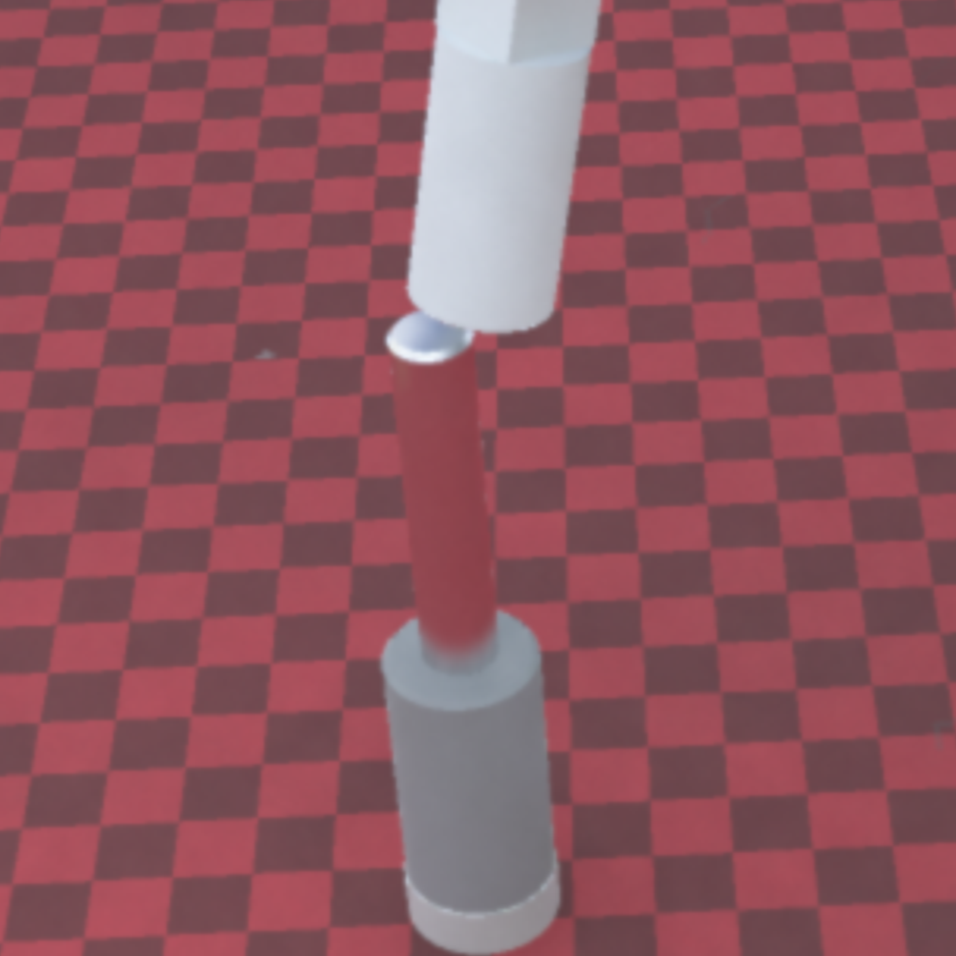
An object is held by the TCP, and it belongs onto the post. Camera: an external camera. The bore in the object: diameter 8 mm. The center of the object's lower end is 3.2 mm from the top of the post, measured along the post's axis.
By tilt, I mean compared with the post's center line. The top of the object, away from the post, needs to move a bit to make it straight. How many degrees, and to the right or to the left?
11° to the left
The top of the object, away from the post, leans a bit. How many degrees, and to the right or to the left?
11° to the right
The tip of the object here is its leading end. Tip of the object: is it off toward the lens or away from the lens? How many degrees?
Toward the lens, 6°
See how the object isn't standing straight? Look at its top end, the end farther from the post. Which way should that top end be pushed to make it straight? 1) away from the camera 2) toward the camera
2
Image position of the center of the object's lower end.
x=480, y=299
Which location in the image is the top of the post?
x=429, y=331
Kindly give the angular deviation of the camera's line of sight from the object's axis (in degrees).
63
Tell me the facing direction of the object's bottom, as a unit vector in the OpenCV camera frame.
[-0.15, 0.81, 0.57]
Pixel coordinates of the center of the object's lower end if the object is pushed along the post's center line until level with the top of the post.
x=483, y=329
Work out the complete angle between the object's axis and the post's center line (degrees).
13
